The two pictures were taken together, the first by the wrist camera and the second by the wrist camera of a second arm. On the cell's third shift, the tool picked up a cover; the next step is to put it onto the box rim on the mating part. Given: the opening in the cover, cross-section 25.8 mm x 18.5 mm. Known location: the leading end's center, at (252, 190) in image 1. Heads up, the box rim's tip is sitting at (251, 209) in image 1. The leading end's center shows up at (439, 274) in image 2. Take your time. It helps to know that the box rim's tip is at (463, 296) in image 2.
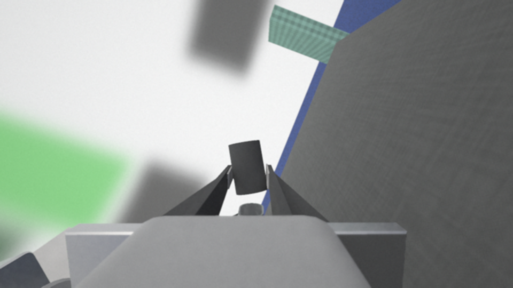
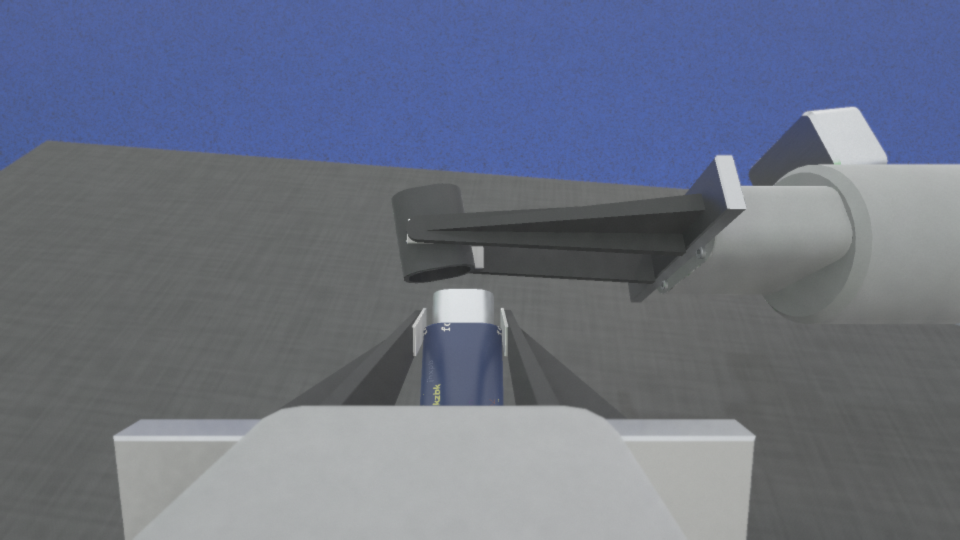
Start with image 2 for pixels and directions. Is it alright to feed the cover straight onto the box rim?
No. Swing the cover's rear end 11 degrees right and 9 degrees away from the camera, pivoting on its leading end. Shift the cover 10 mm right and 1 mm toward the camera. Then slide it straight on.
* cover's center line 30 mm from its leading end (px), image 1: (245, 149)
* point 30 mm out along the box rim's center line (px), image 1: (250, 166)
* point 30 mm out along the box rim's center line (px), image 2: (464, 229)
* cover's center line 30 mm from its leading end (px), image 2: (428, 206)
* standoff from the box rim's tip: 10 mm
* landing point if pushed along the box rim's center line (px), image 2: (439, 296)
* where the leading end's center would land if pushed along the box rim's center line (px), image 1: (252, 203)
